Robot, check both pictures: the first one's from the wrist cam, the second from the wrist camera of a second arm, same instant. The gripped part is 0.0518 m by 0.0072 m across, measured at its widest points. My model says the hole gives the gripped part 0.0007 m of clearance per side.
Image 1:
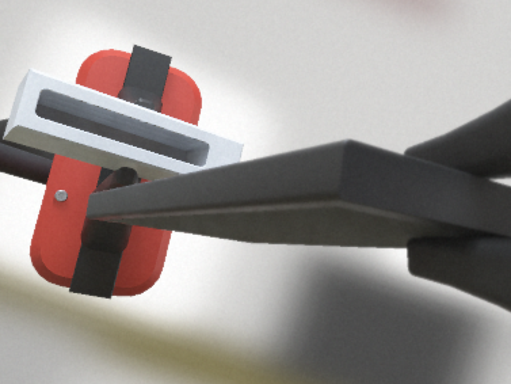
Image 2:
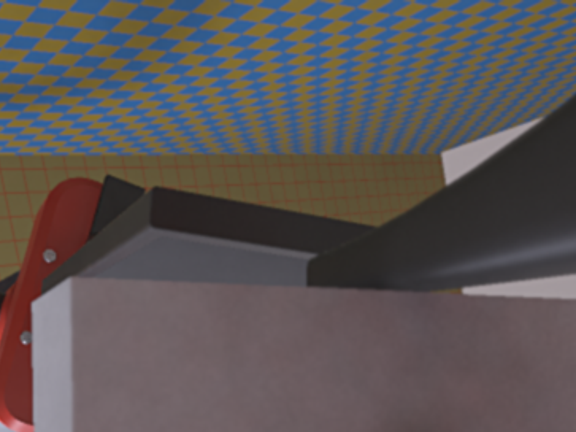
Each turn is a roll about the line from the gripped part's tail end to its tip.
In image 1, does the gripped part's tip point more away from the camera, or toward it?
away
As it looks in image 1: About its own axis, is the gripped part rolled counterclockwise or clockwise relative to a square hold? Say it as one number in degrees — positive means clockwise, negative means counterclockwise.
11
